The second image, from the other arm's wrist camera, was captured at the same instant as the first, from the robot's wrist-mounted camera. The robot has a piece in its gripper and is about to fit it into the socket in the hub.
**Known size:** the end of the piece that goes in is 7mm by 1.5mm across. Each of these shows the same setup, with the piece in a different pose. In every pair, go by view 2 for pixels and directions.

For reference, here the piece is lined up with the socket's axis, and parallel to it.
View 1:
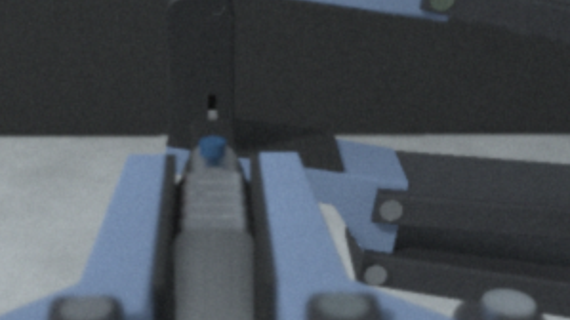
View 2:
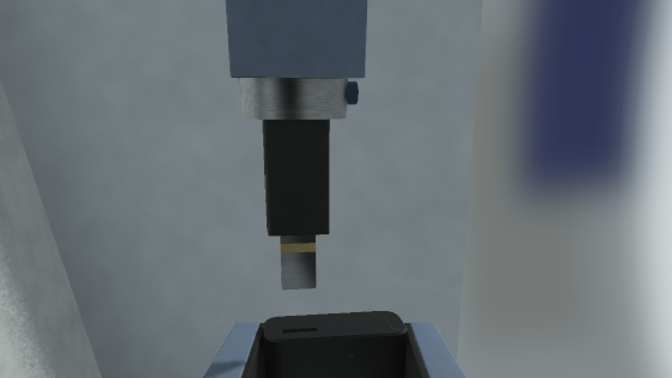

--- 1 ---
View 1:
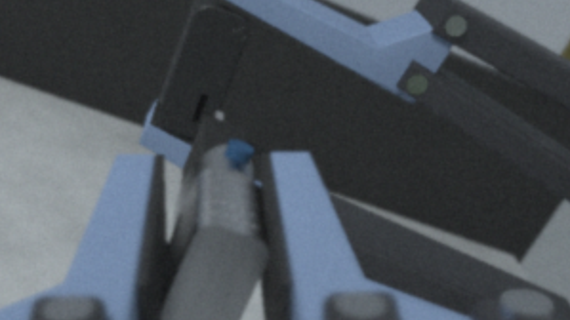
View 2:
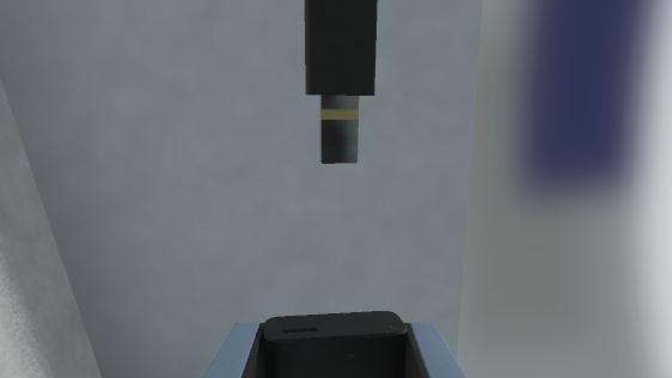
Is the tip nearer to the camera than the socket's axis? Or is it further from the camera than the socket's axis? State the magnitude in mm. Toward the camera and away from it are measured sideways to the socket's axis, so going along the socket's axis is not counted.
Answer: 1.1 mm further
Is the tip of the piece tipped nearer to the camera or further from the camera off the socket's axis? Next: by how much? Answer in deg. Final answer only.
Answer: 0°
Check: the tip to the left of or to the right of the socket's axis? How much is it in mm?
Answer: 7.9 mm right
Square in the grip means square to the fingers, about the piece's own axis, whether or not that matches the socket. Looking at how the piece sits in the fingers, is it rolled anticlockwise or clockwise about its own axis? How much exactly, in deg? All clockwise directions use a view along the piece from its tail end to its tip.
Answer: 22° clockwise
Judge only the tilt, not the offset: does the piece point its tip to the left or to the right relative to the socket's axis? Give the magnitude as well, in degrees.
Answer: 0°
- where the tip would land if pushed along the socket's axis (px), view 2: [337, 327]

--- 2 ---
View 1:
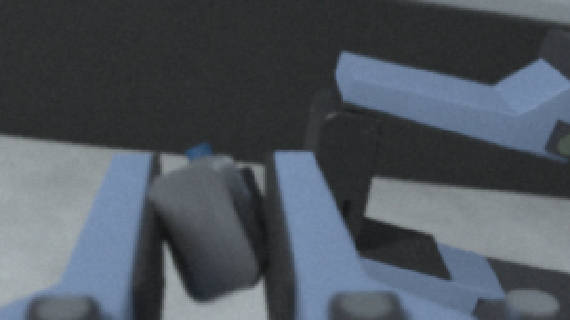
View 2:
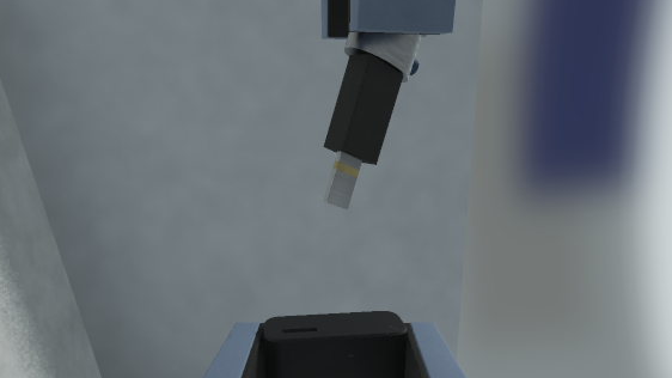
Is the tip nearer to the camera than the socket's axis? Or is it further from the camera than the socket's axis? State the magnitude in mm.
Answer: 24.6 mm further
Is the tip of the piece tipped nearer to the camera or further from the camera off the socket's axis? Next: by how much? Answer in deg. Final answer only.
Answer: 13° nearer
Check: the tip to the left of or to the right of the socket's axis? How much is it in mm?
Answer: 8.1 mm right
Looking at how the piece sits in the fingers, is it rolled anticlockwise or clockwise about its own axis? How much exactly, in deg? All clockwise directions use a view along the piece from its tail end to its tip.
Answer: 22° anticlockwise
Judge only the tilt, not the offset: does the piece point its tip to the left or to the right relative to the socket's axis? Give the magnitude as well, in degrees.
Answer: 17° left
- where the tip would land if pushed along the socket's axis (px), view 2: [335, 289]
